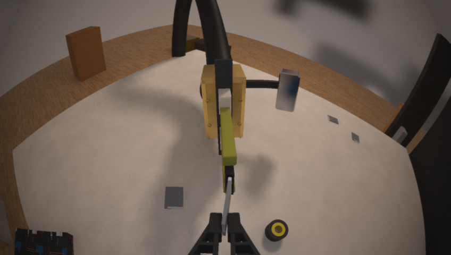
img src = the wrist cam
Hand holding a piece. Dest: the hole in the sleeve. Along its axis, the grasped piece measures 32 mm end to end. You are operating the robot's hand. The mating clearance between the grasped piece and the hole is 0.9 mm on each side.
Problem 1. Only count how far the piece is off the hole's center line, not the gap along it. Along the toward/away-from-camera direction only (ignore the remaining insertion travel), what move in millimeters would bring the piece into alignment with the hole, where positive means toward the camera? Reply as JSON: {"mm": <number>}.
{"mm": -10.0}
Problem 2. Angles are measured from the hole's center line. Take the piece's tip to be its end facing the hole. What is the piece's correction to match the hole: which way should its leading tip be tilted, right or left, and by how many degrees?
Left, 10 degrees
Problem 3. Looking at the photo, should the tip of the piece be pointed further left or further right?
It should be pointed further left.
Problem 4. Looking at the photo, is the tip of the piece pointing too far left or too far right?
It's pointing too far right.
